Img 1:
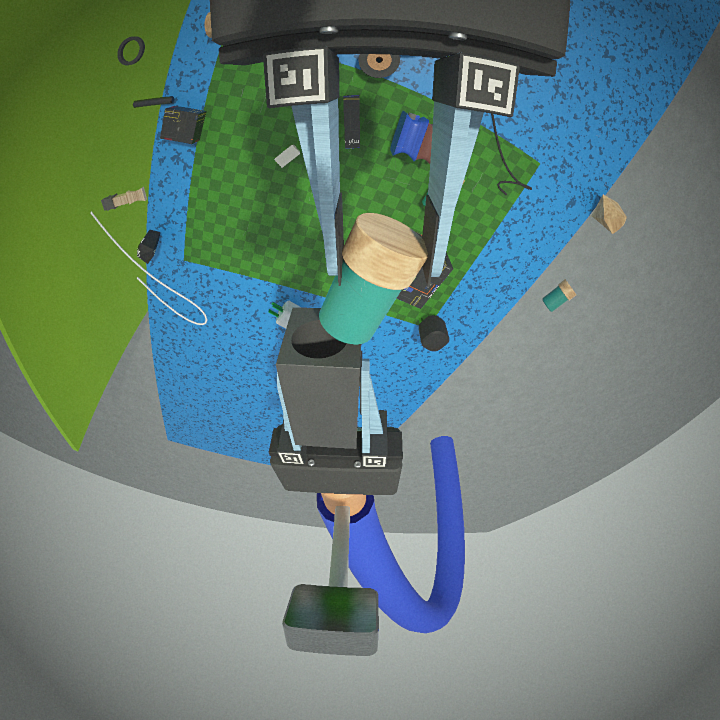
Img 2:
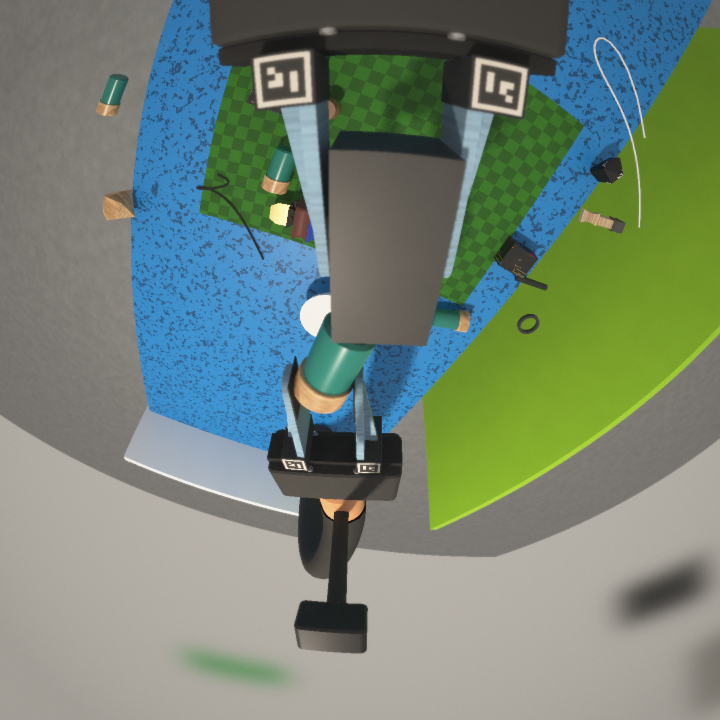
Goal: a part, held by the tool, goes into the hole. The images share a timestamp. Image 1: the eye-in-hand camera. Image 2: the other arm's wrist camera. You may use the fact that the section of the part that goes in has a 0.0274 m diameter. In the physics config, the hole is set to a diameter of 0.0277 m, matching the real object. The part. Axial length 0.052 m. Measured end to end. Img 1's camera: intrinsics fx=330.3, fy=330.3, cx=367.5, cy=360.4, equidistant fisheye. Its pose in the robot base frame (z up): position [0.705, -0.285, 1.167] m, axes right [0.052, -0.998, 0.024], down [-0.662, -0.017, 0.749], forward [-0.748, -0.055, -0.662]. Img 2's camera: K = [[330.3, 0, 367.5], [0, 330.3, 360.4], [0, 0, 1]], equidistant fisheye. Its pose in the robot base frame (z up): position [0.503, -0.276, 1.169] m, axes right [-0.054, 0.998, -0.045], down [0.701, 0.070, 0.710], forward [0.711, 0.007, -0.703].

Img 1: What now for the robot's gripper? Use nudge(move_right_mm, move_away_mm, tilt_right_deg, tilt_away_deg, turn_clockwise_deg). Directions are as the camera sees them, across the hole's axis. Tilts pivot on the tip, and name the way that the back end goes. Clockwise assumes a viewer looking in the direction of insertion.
nudge(-12.7, 0.4, -20, 4, 0)
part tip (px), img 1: [345, 324]
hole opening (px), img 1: [319, 338]
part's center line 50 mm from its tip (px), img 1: [392, 237]
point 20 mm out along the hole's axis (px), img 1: [317, 305]
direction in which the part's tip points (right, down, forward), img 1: [-0.40, 0.61, 0.69]
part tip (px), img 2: [352, 326]
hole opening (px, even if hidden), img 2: [381, 315]
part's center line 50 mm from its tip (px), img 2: [319, 389]
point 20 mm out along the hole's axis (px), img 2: [378, 347]
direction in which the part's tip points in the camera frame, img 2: [0.40, -0.64, -0.66]
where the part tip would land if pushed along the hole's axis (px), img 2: [353, 312]
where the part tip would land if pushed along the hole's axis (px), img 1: [345, 337]
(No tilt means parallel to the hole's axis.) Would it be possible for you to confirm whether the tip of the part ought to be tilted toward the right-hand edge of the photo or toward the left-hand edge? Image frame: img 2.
It ought to be tilted toward the left-hand edge.
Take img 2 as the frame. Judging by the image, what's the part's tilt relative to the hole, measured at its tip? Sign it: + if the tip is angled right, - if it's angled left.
21°
